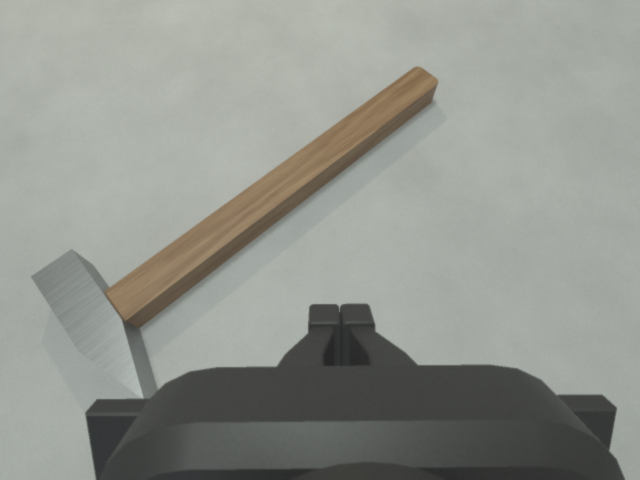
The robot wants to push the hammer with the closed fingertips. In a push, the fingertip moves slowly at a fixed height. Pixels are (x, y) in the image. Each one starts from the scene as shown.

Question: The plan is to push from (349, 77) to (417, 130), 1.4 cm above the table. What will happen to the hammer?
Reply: It slides, and turns clockwise by about 15° (seen from above).

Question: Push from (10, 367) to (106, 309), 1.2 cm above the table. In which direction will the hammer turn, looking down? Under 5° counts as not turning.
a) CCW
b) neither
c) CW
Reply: b

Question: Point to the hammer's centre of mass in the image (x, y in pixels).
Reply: (131, 295)
